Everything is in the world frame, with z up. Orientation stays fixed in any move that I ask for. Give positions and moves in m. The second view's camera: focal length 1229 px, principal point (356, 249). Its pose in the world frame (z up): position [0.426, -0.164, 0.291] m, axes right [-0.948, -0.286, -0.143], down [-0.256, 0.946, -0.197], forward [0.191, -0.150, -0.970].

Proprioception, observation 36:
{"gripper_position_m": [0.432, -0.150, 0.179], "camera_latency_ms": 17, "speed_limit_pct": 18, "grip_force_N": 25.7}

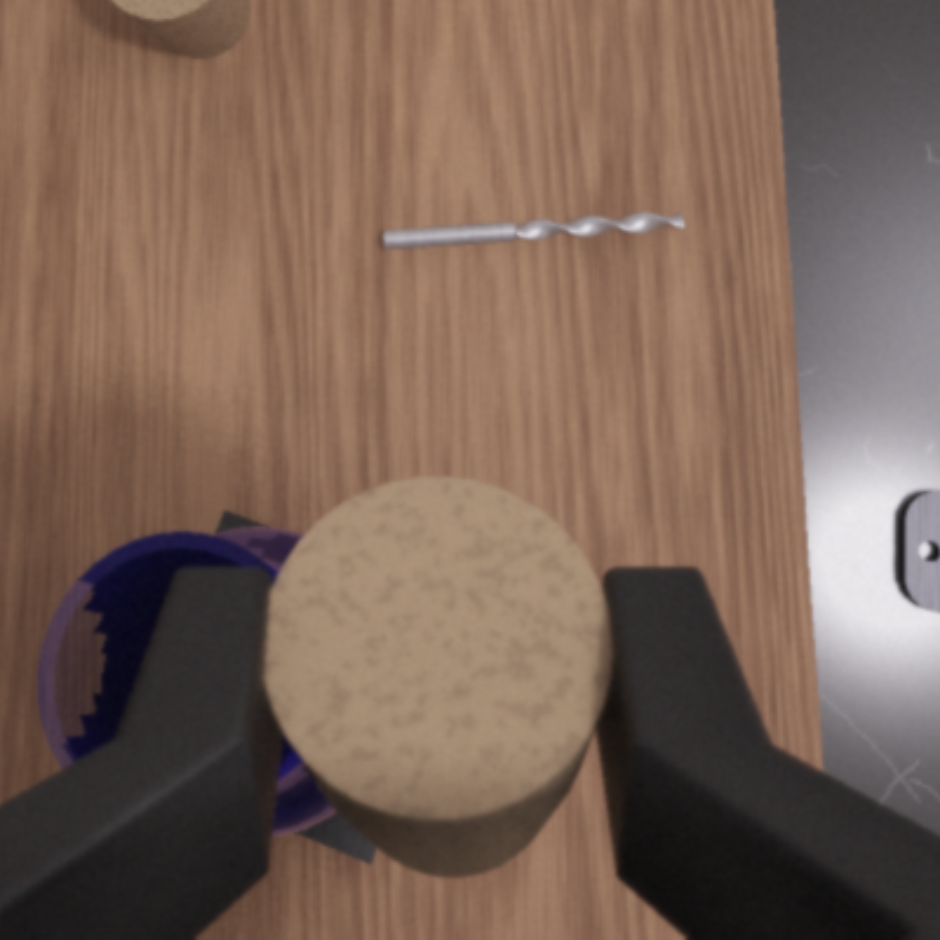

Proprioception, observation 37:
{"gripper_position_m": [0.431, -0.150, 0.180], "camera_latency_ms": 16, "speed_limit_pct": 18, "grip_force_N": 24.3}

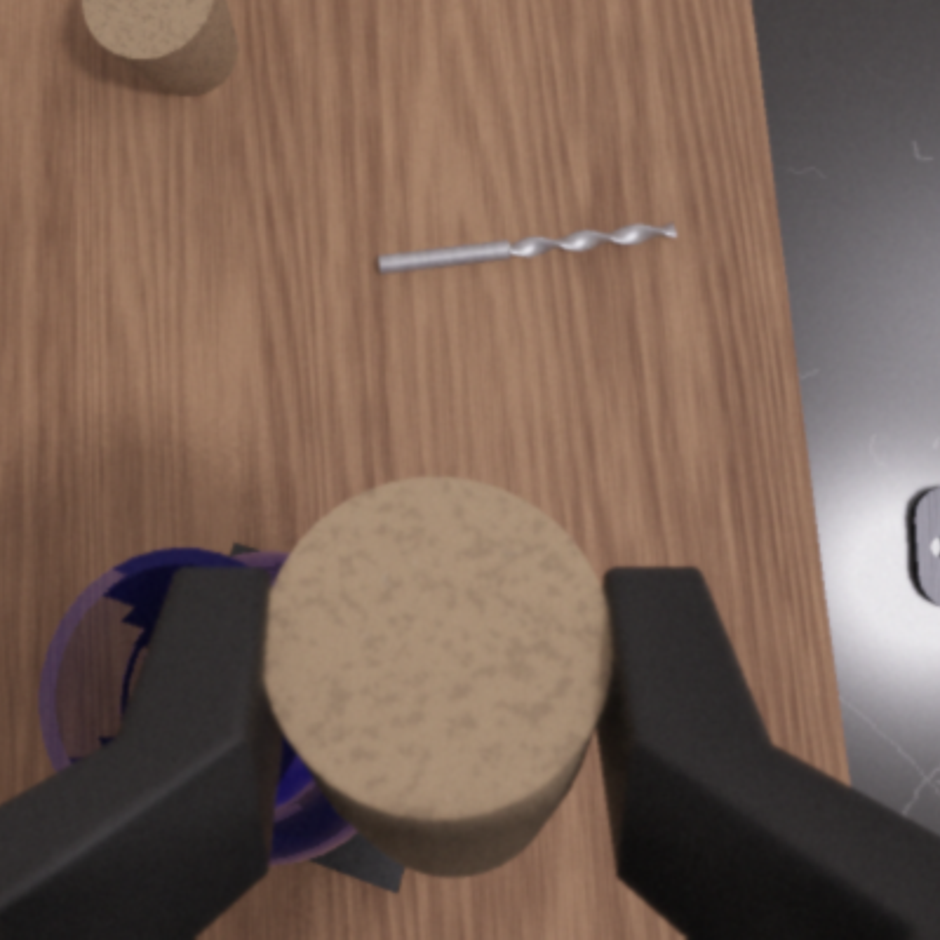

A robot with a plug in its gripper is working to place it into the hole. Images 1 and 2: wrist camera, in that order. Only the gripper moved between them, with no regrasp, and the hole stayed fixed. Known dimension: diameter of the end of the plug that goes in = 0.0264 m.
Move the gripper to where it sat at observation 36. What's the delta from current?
[0.001, 0.000, -0.001]
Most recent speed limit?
18%
